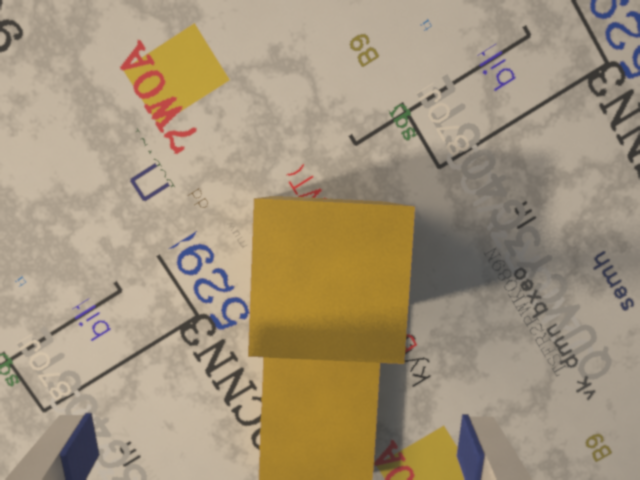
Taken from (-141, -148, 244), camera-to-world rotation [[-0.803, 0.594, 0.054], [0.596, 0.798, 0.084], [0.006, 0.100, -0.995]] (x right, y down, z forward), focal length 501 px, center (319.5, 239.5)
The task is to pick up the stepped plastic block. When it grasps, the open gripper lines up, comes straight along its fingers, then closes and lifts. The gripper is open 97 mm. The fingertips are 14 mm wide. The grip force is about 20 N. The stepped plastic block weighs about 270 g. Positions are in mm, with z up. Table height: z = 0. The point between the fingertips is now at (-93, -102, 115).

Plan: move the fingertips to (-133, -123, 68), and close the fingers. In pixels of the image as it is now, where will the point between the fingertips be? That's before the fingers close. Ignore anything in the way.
(340, 258)

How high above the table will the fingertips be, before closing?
68 mm

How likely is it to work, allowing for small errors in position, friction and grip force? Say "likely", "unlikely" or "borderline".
likely

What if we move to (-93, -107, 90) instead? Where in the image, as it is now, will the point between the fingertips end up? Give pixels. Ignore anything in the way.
(273, 382)

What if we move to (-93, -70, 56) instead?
(337, 423)

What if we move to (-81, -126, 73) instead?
(216, 343)

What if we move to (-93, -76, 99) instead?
(332, 472)

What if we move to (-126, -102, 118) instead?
(378, 365)

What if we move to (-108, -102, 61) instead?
(320, 341)

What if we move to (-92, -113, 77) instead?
(263, 354)
